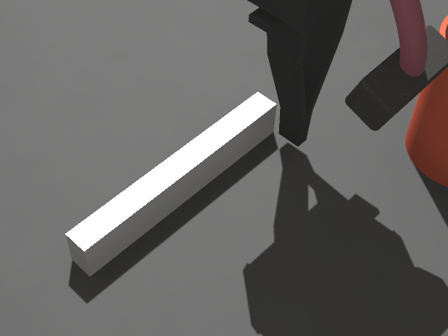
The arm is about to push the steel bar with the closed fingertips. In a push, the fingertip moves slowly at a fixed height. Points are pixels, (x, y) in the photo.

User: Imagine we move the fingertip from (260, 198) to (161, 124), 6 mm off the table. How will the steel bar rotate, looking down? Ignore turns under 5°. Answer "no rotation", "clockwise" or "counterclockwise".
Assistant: counterclockwise

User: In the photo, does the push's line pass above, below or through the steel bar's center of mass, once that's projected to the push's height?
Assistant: Above it

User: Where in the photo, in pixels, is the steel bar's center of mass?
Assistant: (179, 177)
